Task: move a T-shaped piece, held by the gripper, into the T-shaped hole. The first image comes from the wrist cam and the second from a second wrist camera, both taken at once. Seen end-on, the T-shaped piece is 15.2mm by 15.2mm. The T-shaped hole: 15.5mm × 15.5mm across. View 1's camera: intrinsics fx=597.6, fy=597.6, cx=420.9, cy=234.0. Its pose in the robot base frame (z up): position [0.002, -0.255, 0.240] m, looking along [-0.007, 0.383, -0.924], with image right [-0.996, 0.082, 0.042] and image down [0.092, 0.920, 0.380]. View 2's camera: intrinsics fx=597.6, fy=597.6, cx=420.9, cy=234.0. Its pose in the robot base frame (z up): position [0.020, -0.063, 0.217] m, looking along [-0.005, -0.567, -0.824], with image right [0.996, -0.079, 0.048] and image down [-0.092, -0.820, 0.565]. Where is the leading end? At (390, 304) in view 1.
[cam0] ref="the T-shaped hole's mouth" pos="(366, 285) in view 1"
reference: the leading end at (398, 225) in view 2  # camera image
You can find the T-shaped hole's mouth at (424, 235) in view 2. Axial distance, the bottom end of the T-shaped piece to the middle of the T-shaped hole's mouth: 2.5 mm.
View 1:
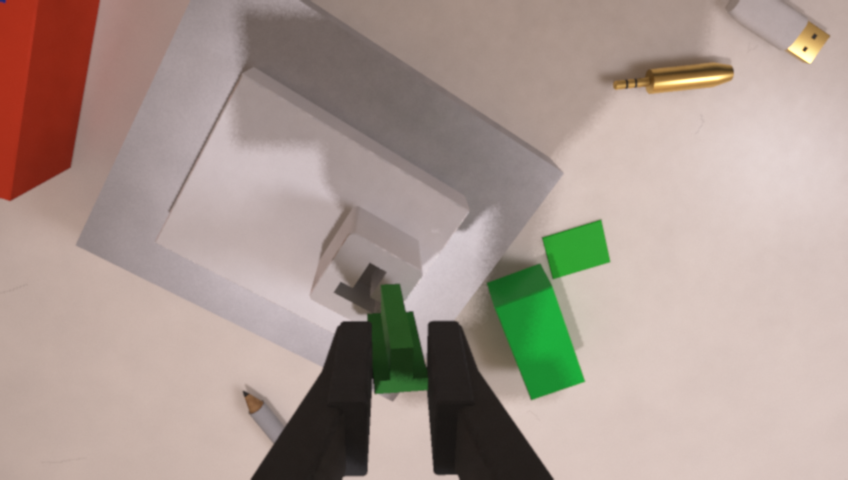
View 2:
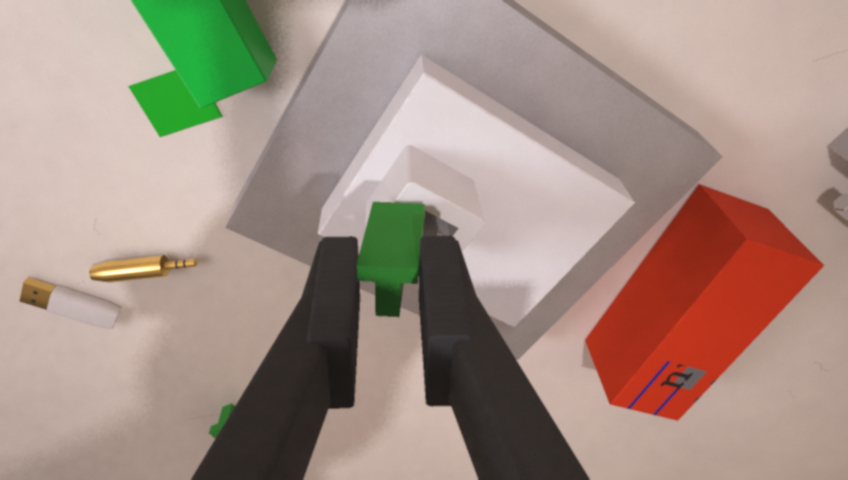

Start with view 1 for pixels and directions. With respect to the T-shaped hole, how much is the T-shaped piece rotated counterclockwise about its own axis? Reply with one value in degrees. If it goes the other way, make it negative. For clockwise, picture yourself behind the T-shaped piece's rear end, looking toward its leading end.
31
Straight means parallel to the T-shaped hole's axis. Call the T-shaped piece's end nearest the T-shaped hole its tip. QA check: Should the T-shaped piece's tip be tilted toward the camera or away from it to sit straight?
The tip should be tilted 3° away from the camera.
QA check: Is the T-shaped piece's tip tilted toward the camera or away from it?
The tip is tilted 3° toward the camera.
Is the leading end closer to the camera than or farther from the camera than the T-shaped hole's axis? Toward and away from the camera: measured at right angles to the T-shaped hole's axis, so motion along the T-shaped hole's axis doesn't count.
farther
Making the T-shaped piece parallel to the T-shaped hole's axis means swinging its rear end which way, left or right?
left
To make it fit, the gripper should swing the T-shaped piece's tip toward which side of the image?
Right
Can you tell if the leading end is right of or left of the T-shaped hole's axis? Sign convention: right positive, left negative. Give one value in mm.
8.2
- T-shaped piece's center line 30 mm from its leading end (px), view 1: (400, 362)
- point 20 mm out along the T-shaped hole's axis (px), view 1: (363, 317)
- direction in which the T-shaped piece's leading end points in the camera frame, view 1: [-0.14, -0.44, 0.89]
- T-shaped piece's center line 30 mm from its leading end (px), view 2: (388, 283)
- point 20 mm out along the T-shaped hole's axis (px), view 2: (427, 275)
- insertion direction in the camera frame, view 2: [-0.05, -0.57, 0.82]
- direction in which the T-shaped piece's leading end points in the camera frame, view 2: [0.05, -0.51, 0.86]
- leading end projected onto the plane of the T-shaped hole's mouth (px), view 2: (398, 220)
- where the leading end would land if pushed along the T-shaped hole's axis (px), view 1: (390, 300)
